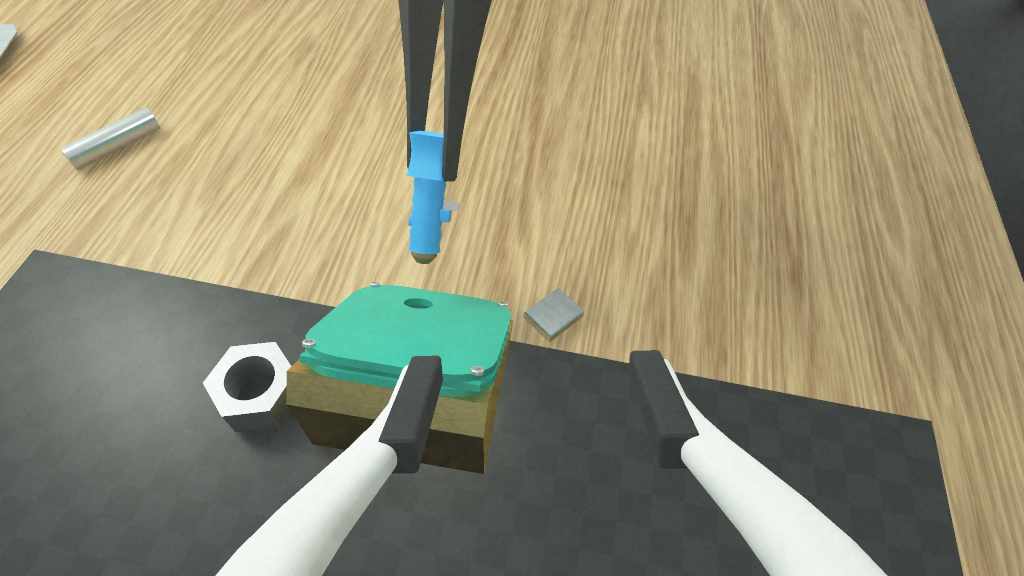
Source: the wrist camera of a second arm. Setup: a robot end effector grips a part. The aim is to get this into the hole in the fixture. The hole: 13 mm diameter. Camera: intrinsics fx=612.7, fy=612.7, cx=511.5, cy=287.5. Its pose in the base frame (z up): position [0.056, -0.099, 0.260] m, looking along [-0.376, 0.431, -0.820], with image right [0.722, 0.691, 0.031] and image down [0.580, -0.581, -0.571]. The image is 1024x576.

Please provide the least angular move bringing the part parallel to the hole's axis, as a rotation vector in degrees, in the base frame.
[0, 0, 0]
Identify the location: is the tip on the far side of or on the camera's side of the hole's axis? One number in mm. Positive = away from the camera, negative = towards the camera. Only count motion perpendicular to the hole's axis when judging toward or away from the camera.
+4.4
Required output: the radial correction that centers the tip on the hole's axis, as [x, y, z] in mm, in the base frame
[2.3, -2.8, 2.7]
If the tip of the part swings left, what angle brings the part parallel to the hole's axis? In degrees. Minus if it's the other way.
0
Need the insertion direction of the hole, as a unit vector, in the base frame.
[0.34, -0.50, -0.80]
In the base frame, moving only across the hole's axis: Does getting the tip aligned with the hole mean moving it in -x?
No
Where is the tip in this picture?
(423, 262)
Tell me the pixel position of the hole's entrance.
(418, 303)
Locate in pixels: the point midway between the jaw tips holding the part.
(431, 175)
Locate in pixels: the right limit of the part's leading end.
(430, 262)
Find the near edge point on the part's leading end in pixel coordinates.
(423, 264)
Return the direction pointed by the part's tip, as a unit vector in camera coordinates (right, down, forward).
[-0.12, 0.95, 0.30]
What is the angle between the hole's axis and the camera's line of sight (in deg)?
70°
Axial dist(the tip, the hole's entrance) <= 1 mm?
No
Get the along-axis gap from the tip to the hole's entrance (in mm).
18.1 mm
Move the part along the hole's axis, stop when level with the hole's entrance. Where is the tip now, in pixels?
(420, 300)
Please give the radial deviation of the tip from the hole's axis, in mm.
4.5 mm
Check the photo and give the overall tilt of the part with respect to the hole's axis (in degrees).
1°
